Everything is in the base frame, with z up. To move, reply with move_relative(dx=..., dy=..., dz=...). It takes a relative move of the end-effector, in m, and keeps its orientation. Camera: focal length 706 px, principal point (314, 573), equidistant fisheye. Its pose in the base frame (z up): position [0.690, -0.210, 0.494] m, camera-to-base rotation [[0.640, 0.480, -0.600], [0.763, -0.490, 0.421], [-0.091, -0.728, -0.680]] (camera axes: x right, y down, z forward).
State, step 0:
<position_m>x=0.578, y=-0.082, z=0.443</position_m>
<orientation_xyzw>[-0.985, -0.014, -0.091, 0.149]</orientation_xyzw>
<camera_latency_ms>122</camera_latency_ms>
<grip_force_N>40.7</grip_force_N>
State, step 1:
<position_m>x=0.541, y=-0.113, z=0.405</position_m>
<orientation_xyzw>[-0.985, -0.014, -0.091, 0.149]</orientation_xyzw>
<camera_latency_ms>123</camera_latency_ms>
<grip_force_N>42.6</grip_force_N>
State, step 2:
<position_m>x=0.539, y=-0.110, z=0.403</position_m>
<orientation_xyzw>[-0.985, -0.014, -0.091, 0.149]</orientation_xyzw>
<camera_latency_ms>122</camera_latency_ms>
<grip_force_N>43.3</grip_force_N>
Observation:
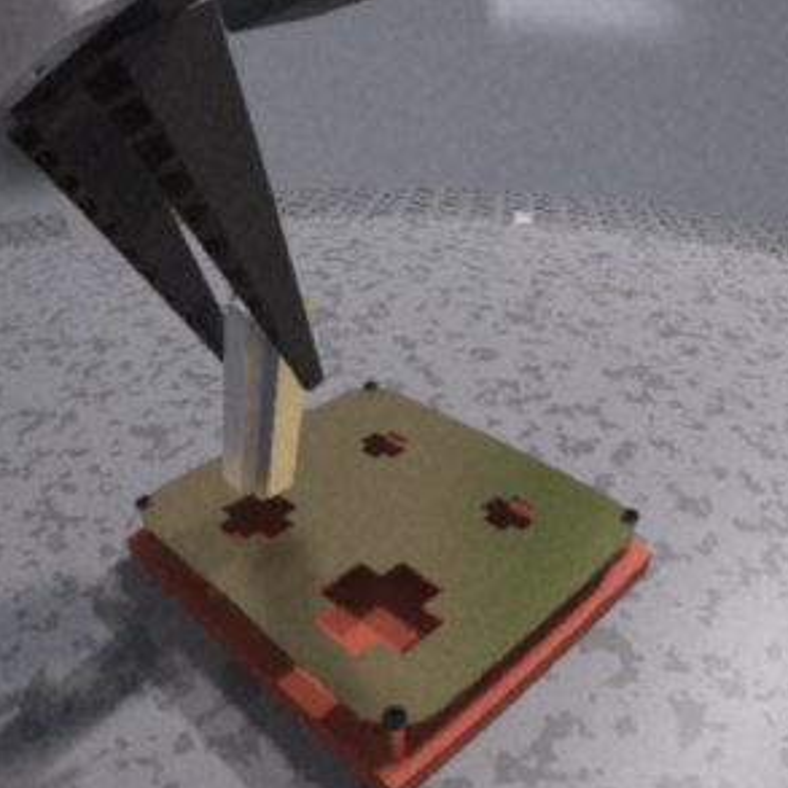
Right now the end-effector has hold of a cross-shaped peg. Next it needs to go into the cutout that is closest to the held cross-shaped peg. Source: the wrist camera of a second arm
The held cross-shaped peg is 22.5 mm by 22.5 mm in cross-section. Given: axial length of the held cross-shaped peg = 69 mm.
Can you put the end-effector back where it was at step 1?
move_relative(dx=0.002, dy=-0.003, dz=0.002)

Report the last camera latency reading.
122 ms
